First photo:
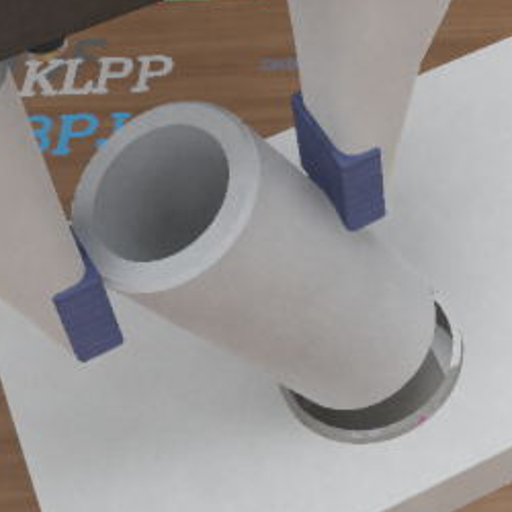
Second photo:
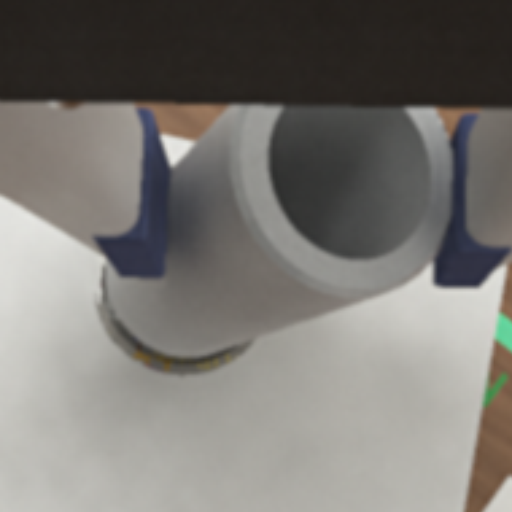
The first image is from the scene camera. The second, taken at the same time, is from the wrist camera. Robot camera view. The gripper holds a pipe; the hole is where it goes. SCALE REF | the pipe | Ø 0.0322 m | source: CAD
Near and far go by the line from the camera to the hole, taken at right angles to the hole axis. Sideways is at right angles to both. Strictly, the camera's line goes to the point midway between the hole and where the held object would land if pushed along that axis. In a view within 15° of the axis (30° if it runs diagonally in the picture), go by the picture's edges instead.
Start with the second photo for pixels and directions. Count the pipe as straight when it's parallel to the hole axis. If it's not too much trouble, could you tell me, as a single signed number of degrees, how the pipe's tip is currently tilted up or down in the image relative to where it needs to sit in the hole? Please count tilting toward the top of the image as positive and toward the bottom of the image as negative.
+2°

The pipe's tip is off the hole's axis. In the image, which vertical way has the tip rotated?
Up

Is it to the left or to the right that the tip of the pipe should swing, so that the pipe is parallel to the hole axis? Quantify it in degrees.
right, 16°

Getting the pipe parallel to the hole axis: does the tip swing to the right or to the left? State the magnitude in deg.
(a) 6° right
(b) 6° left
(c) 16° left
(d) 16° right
d

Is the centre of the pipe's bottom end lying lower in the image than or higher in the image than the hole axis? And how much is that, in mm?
lower, 0.5 mm

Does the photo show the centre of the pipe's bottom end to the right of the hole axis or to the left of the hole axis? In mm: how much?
left, 0.1 mm
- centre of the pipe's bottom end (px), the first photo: [358, 329]
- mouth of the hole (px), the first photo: [368, 352]
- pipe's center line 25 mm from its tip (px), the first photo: [296, 286]
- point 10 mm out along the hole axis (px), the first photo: [358, 329]
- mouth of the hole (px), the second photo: [183, 284]
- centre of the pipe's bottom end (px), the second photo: [185, 275]
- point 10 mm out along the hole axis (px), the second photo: [185, 271]
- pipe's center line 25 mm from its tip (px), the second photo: [230, 246]
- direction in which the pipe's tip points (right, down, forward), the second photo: [-0.34, 0.03, 0.94]
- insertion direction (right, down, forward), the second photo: [-0.07, 0.07, 0.99]
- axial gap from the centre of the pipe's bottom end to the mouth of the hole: 9.1 mm
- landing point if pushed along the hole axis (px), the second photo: [183, 286]
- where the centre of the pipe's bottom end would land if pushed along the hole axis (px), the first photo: [367, 350]
